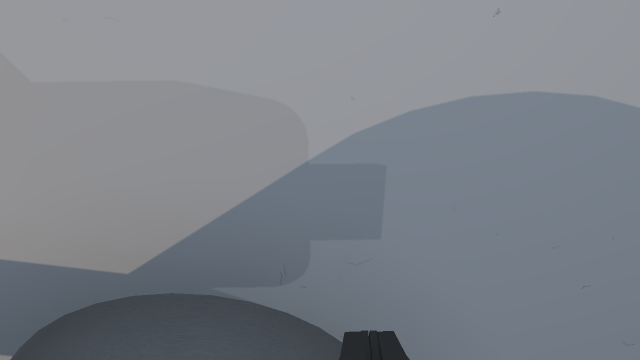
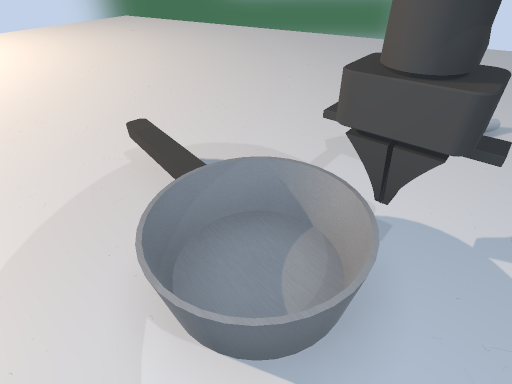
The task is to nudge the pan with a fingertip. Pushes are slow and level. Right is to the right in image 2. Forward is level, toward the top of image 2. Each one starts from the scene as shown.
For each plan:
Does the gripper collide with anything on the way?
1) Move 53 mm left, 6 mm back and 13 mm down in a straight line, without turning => Yes.
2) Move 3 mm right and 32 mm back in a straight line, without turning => No.
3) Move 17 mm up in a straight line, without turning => No.
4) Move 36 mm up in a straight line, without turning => No.
